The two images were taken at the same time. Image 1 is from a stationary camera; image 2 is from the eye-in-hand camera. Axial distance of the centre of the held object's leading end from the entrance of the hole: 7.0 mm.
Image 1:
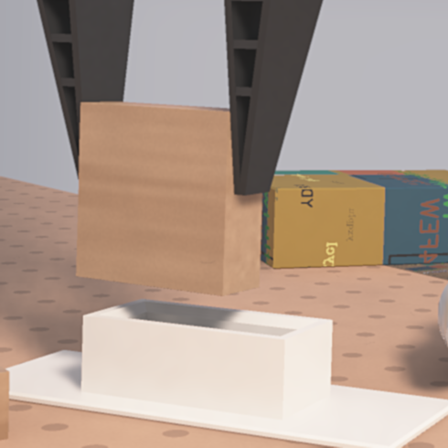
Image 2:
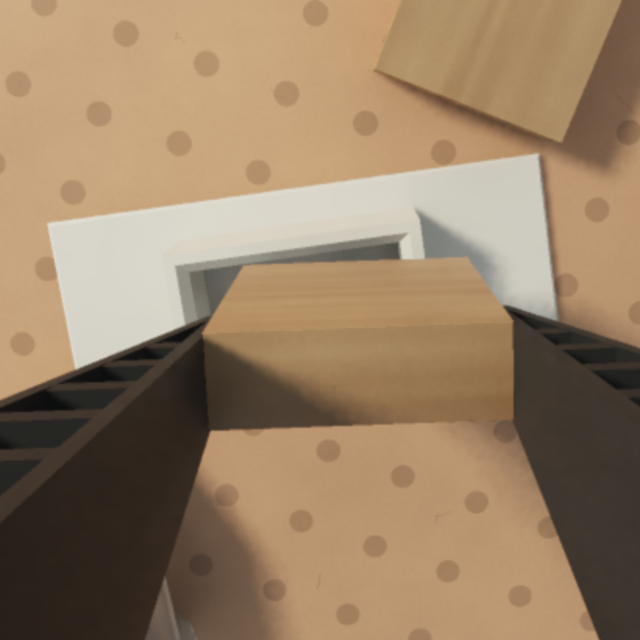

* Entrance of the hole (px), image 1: (208, 317)
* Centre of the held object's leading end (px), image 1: (166, 281)
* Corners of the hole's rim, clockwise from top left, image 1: (110, 314), (147, 303), (306, 321), (276, 333)
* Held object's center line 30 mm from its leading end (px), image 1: (170, 148)
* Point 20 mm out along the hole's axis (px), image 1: (211, 227)
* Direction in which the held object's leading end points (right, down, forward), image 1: [-0.04, 1.00, 0.03]
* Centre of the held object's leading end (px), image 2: (356, 297)
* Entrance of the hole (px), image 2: (299, 294)
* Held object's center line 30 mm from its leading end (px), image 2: (359, 352)
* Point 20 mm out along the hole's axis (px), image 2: (291, 325)
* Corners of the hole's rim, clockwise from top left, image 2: (186, 274), (400, 243), (410, 315), (199, 345)
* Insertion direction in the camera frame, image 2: [-0.01, -0.12, 0.99]
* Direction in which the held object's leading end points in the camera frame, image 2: [-0.01, -0.12, 0.99]
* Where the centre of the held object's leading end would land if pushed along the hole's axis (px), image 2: (356, 287)
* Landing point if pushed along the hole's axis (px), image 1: (165, 312)
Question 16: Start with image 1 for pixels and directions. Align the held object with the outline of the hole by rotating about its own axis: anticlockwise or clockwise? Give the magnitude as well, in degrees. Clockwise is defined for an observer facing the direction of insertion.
Anticlockwise, 6 degrees
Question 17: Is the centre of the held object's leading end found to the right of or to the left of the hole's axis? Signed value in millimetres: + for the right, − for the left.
-9.4
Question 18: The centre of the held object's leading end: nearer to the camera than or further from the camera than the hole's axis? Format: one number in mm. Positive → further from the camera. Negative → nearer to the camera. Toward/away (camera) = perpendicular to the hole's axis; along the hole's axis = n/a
6.0
